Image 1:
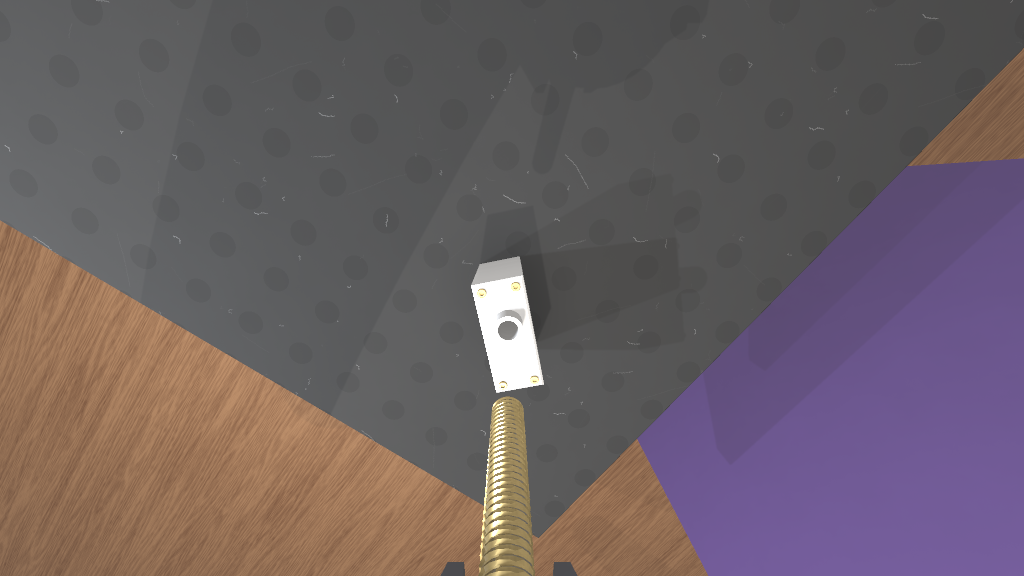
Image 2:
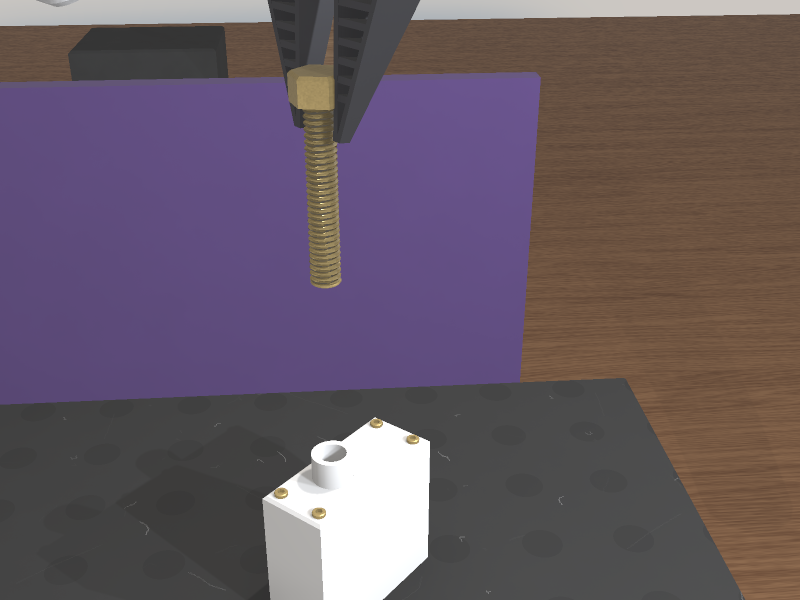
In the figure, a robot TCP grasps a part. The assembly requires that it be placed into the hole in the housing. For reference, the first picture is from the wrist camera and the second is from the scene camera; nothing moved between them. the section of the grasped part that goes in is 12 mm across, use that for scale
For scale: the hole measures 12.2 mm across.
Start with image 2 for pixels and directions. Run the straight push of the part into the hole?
Yes. It's lined up and straight, so push it straight in.
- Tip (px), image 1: (507, 409)
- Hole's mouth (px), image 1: (508, 330)
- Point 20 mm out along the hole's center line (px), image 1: (508, 344)
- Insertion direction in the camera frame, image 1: [0.00, -0.27, 0.96]
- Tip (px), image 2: (325, 282)
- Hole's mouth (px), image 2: (332, 452)
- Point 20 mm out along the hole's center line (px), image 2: (330, 412)
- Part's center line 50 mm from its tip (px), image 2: (321, 155)
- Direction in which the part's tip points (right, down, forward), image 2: [0.00, 0.89, 0.46]
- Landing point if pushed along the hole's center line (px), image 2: (332, 452)
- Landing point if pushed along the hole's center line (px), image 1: (508, 330)
